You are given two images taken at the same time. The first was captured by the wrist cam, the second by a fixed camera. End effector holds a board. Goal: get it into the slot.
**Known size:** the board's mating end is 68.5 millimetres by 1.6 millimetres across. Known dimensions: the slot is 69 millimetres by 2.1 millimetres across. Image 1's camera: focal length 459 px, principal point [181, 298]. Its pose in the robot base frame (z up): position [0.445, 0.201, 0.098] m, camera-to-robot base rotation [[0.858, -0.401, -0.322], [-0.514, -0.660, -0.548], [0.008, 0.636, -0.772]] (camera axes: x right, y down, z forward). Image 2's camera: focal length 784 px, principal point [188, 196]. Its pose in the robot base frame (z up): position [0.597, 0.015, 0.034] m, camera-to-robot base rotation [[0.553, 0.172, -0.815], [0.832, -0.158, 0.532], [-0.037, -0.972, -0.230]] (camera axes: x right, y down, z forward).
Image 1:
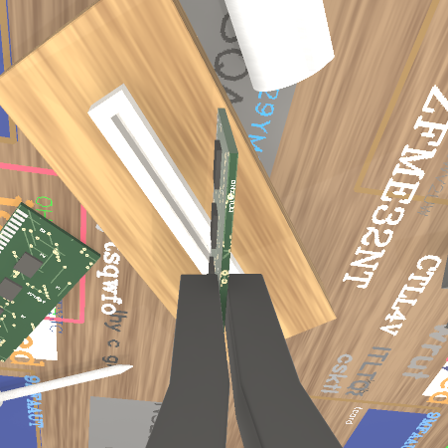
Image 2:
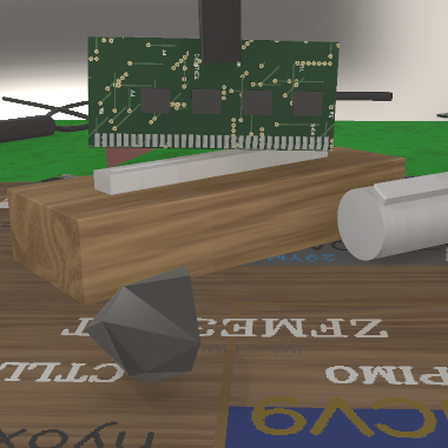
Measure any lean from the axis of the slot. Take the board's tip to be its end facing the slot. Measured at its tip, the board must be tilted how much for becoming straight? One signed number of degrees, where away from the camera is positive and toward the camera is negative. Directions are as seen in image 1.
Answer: -3°
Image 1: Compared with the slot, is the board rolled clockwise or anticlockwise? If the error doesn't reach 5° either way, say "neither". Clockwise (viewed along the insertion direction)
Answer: Clockwise
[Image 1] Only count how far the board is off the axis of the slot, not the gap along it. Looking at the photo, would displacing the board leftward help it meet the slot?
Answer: Yes
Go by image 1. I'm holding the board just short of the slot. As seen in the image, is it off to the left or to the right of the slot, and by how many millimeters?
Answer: To the right, 5.6 mm
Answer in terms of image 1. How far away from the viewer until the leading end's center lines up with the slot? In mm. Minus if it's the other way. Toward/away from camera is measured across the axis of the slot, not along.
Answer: -3.2
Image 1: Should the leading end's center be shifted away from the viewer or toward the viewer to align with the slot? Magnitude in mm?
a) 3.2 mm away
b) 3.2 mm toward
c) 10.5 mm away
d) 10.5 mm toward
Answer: b
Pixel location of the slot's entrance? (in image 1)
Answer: [191, 230]
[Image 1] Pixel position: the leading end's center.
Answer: [213, 244]
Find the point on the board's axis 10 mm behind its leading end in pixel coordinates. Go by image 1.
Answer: [216, 264]
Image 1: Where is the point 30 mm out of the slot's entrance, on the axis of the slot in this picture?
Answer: [194, 303]
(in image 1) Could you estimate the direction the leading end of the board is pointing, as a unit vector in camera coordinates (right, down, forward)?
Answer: [0.00, -0.59, 0.81]
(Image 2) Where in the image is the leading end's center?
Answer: [211, 148]
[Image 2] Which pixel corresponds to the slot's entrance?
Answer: [219, 154]
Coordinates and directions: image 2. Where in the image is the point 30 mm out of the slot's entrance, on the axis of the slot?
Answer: [215, 48]
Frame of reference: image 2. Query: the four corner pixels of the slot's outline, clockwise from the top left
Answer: [114, 169], [304, 139], [308, 140], [118, 171]
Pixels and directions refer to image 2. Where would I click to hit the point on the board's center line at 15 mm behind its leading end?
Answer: [212, 95]
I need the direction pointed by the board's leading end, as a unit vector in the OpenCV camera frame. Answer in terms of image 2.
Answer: [-0.02, 0.97, 0.22]
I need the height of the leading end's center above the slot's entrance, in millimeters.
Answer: 2.7 mm
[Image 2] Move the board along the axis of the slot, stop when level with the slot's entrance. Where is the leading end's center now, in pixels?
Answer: [211, 158]
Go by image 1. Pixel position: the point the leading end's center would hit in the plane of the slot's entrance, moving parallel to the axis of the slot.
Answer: [213, 238]
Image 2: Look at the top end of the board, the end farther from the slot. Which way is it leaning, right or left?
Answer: Right
